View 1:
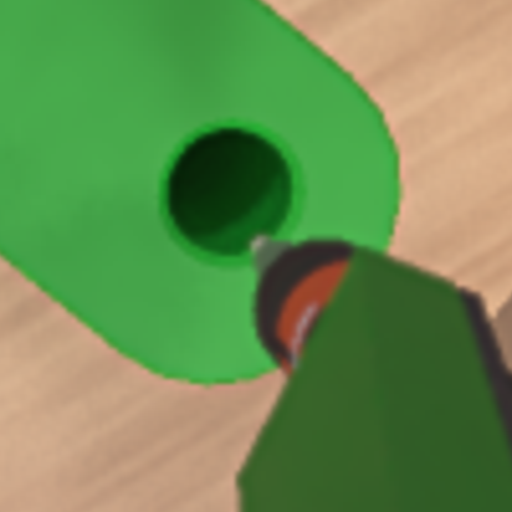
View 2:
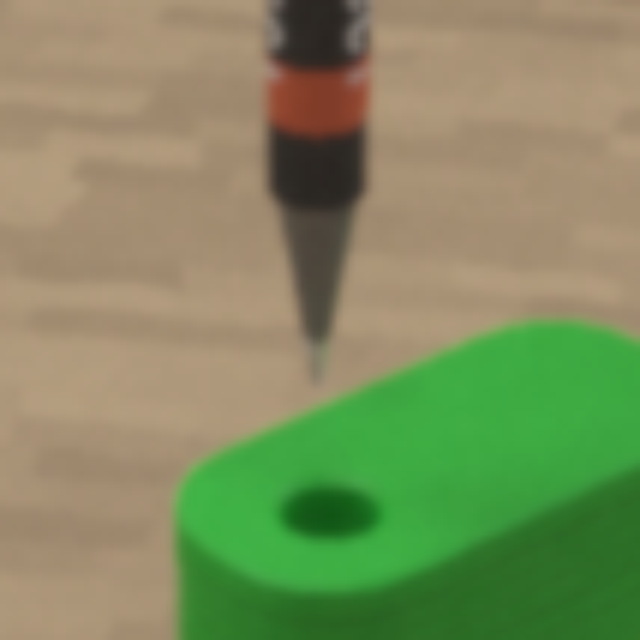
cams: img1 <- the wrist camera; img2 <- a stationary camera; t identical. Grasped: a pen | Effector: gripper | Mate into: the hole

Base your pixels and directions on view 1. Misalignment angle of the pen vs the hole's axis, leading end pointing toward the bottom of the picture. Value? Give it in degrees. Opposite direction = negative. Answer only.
0
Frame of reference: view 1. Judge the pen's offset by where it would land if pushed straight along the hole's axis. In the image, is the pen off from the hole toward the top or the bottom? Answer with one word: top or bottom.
bottom
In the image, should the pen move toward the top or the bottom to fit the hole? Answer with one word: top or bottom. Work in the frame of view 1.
top
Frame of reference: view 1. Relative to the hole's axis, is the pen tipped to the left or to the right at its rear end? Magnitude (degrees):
0°
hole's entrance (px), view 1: (232, 193)
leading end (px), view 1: (257, 245)
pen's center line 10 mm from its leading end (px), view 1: (292, 278)
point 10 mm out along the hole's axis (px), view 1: (263, 222)
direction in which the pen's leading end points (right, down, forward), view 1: [-0.11, -0.05, 0.99]
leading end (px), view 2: (317, 383)
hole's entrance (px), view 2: (330, 506)
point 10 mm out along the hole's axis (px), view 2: (330, 400)
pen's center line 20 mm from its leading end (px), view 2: (317, 162)
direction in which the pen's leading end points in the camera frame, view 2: [-0.01, 0.89, 0.45]
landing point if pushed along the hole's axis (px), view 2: (316, 501)
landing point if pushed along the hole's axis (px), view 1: (223, 211)
